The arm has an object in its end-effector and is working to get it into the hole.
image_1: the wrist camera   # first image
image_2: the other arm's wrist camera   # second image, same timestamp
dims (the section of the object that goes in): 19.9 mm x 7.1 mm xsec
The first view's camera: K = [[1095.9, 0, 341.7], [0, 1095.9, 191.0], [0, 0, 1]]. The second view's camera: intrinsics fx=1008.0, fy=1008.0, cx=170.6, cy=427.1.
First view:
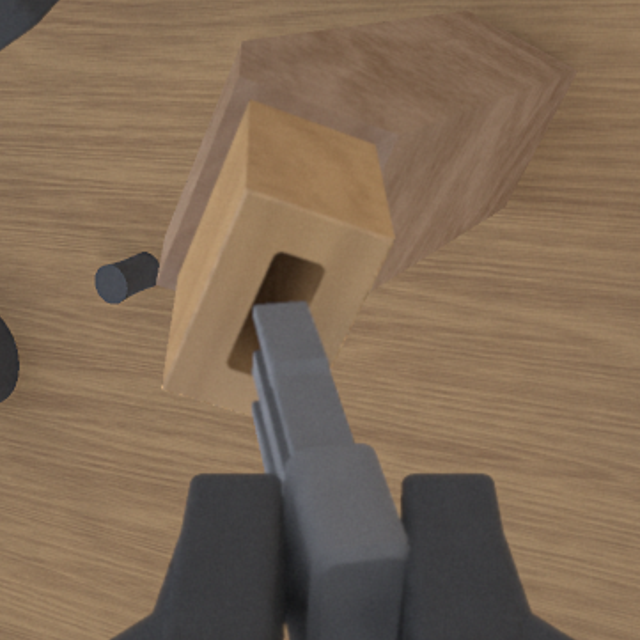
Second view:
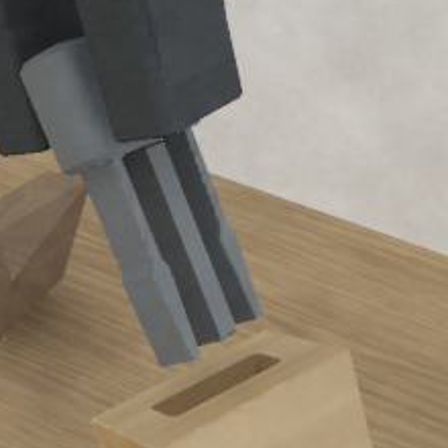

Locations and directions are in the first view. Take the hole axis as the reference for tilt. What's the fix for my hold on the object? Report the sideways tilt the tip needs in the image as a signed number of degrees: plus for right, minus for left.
10°
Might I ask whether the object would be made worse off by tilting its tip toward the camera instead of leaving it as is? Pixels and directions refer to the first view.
Yes
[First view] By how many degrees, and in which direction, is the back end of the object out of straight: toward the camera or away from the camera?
3°, away from the camera
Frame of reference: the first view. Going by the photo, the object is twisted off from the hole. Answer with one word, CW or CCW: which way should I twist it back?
CW
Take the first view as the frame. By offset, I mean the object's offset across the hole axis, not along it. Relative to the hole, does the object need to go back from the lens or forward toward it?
Forward toward the lens, 2.6 mm.
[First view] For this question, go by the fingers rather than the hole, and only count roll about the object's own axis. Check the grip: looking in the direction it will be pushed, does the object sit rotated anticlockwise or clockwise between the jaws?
It sits rotated clockwise between the jaws.
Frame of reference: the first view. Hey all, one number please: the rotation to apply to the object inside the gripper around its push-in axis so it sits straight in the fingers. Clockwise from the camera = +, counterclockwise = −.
-3°
